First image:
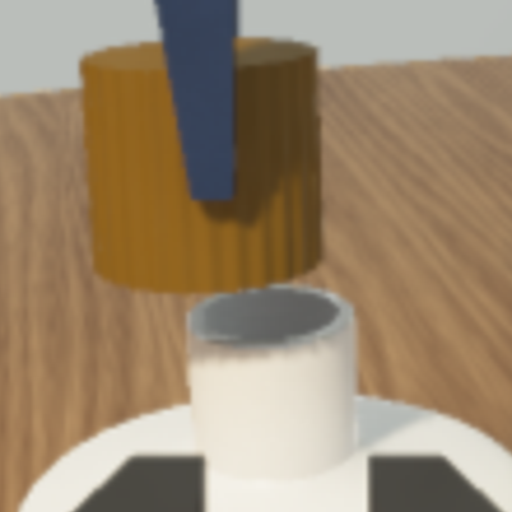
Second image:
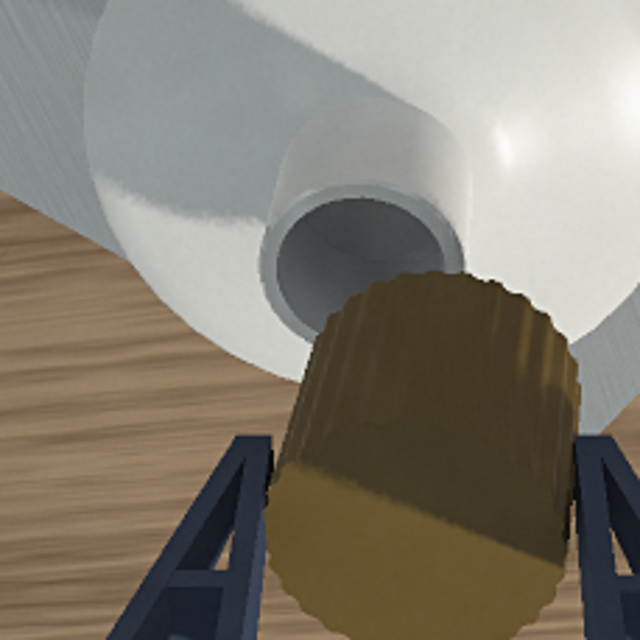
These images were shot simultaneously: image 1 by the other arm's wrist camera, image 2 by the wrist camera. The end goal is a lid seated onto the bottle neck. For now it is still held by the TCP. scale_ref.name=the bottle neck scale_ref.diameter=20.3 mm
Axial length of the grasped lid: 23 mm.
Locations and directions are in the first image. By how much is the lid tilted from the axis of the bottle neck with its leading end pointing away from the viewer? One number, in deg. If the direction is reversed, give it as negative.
-3

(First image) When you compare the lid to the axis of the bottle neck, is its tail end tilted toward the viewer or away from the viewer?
away

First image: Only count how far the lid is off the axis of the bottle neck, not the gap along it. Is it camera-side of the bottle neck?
Yes.

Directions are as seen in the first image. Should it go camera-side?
No.

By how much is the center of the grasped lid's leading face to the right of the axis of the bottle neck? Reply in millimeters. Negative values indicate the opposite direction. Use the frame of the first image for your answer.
-6.8

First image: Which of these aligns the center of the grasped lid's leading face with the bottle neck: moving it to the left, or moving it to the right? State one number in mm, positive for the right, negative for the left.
6.8
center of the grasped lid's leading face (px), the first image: [208, 260]
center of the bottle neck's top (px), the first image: [269, 313]
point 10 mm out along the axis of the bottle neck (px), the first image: [265, 234]
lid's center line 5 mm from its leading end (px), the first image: [206, 217]
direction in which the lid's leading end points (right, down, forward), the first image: [0.05, 0.96, 0.29]
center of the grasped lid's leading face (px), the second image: [442, 388]
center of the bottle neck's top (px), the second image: [360, 273]
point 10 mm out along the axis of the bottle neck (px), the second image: [351, 329]
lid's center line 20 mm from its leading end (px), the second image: [416, 519]
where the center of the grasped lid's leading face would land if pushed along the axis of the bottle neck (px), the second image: [447, 330]
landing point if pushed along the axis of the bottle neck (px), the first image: [213, 342]
